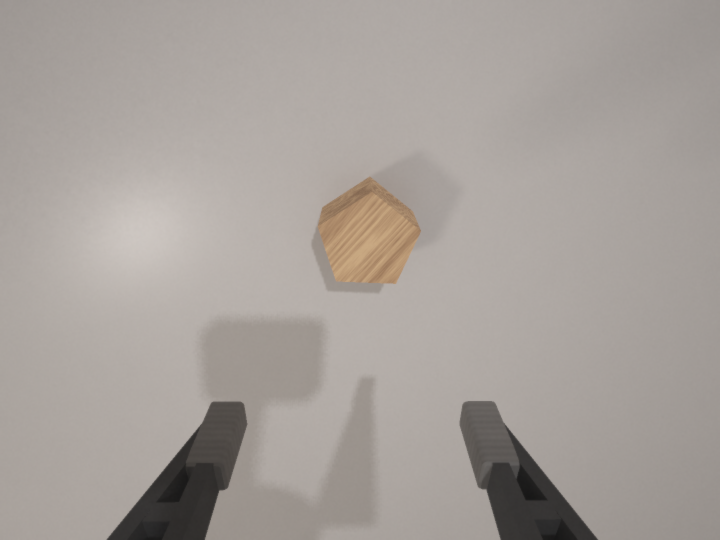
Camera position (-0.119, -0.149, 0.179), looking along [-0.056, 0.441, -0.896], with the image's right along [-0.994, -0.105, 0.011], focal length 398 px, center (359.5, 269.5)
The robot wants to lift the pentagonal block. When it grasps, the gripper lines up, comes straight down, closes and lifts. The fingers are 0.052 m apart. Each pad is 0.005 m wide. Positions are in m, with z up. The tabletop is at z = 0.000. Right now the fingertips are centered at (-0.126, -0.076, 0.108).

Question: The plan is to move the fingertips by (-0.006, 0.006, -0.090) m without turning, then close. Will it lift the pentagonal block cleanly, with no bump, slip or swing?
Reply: Yes.

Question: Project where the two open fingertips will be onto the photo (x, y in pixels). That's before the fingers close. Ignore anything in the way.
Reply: (309, 270) and (424, 271)
